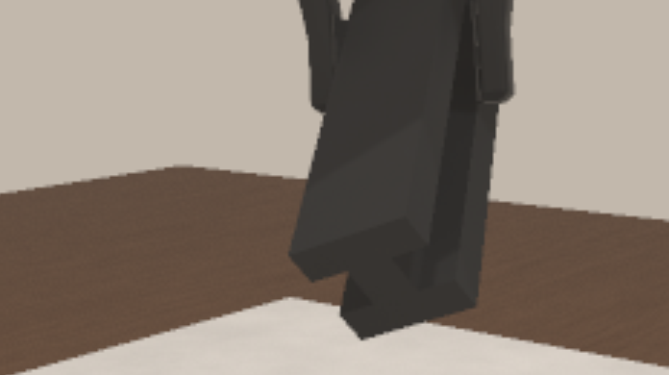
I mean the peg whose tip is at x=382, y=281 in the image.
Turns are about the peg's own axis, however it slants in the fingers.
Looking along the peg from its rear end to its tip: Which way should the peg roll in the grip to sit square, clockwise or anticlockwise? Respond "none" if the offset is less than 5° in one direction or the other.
anticlockwise
